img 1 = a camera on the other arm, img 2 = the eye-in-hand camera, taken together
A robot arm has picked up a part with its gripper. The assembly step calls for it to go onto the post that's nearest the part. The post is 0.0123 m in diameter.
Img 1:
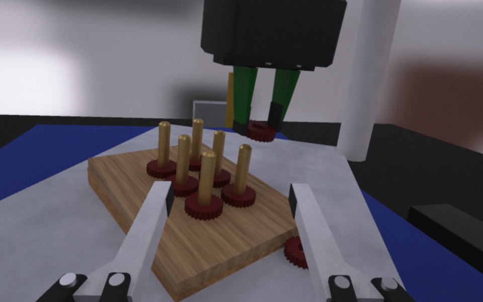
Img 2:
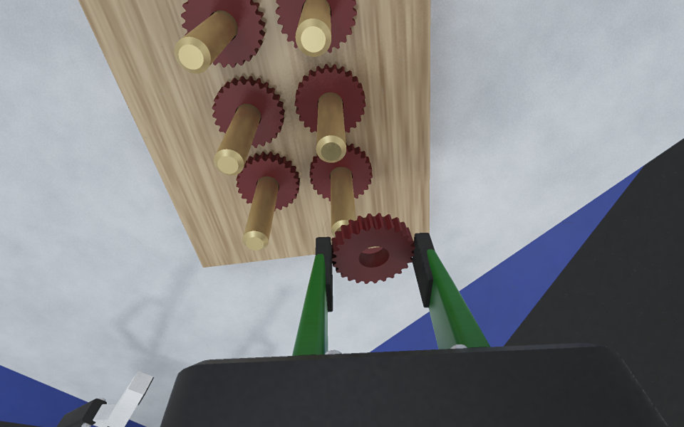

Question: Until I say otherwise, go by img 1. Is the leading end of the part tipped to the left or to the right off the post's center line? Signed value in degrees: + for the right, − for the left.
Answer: -7
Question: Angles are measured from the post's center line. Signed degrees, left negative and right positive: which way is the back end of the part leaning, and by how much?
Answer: +7°
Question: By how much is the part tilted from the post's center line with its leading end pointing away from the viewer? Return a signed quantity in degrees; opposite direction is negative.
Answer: +2
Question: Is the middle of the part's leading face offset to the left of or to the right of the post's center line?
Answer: Right
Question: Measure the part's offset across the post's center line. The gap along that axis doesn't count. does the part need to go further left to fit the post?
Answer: yes
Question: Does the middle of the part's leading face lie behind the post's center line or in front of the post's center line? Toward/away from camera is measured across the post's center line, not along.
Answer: Behind
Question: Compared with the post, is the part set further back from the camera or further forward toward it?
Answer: Further back
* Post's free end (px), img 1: [246, 145]
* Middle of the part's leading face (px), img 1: [256, 134]
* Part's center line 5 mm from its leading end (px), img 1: [257, 129]
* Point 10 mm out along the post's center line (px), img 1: [247, 135]
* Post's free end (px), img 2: [344, 233]
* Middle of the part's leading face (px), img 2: [370, 243]
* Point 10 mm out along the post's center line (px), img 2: [345, 247]
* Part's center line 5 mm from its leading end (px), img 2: [372, 251]
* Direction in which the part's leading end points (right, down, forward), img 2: [-0.11, -0.66, 0.74]
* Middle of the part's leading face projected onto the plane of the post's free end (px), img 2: [368, 229]
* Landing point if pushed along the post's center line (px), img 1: [254, 143]
